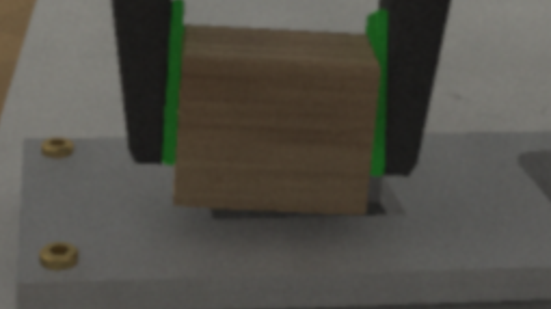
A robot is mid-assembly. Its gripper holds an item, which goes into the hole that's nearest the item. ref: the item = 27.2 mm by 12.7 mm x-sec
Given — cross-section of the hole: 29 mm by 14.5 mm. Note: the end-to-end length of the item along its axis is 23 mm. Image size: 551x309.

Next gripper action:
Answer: Tilt the item's back end 2 deg further from the camera, pivoting on its lower end. Twist it 6 deg anticlockwise, as seen from its back end. Shift the item 5.2 mm to the right and 8.4 mm further from the camera. Then guide it straight in.
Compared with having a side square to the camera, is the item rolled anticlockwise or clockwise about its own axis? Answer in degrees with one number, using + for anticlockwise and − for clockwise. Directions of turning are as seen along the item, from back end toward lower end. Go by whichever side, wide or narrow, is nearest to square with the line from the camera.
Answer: +6
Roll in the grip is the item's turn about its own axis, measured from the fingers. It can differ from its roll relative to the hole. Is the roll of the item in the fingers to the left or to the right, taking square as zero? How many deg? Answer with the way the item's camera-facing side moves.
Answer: 0 deg
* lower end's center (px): (266, 190)
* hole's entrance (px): (301, 195)
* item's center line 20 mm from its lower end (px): (277, 62)
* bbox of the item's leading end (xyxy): [175, 167, 361, 215]
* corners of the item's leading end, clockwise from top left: (176, 167), (351, 176), (361, 215), (175, 206)
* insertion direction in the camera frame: [-0.05, 0.98, 0.20]
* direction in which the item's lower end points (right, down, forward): [-0.07, 0.97, 0.23]
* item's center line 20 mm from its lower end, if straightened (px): (273, 60)
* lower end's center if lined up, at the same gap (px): (303, 169)
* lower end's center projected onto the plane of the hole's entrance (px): (265, 217)
